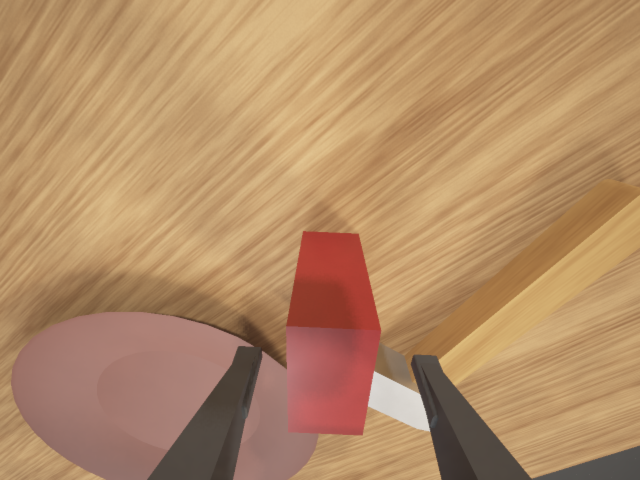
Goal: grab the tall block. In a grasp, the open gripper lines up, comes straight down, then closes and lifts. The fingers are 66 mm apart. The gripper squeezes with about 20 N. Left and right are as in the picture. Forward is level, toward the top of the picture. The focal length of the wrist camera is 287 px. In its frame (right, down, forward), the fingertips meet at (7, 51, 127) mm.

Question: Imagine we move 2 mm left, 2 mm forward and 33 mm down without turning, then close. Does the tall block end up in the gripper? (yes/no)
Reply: yes

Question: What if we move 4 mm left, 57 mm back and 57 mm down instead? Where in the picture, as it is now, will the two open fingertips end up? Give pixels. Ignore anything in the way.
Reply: (279, 346) and (373, 350)
